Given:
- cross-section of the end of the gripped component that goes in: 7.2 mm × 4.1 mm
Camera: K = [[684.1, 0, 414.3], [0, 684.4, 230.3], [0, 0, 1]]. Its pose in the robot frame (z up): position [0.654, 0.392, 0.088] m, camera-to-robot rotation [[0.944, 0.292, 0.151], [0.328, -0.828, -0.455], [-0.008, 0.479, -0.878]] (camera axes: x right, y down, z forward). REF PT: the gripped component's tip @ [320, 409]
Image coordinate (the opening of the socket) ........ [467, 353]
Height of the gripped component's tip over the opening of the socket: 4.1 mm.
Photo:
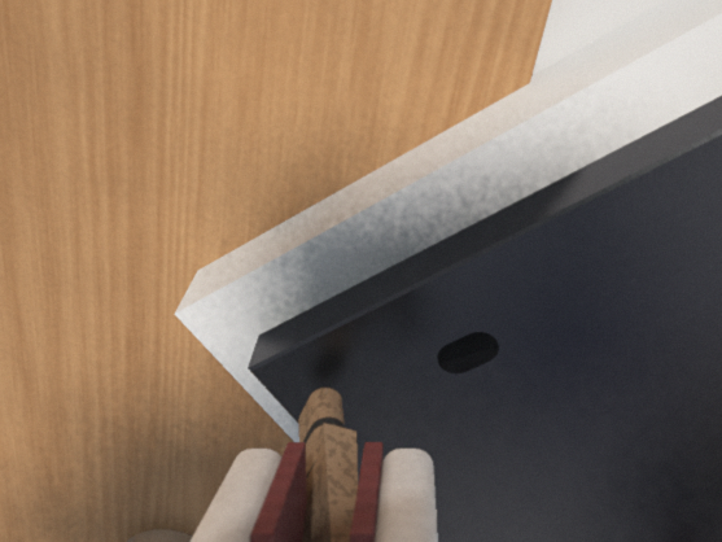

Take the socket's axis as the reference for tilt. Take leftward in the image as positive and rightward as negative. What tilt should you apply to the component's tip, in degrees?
-10°
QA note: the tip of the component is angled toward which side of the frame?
Left
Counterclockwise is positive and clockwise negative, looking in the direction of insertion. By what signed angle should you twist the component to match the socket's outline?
-32°
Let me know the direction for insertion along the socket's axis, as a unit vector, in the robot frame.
[0.00, 0.00, -1.00]
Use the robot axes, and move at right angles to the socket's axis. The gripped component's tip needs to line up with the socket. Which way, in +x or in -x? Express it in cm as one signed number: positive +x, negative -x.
+1.6
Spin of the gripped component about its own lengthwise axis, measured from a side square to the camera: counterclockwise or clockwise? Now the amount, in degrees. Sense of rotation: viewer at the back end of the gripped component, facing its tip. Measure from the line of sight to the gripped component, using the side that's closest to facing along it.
clockwise, 26°
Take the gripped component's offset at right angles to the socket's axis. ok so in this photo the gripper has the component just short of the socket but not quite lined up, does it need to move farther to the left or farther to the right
farther to the right
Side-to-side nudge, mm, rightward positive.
18 mm
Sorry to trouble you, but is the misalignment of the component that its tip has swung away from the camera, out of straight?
Yes
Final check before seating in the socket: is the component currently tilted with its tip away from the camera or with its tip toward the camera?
It is tilted with its tip 2° away from the camera.
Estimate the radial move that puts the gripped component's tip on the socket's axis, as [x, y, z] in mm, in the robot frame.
[15.6, 11.4, 0.0]
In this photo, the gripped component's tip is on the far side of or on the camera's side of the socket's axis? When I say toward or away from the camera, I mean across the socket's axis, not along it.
far side
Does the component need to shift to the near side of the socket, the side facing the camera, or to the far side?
near
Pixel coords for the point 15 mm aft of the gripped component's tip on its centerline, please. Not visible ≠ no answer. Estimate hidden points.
[326, 505]
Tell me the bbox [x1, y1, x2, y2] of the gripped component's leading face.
[298, 387, 341, 430]
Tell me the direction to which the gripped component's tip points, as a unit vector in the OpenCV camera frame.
[-0.17, -0.44, 0.88]
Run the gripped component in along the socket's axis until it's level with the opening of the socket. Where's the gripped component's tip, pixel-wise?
[324, 387]
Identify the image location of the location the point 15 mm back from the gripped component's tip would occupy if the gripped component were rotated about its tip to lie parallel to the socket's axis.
[301, 509]
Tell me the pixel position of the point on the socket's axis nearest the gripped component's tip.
[469, 374]
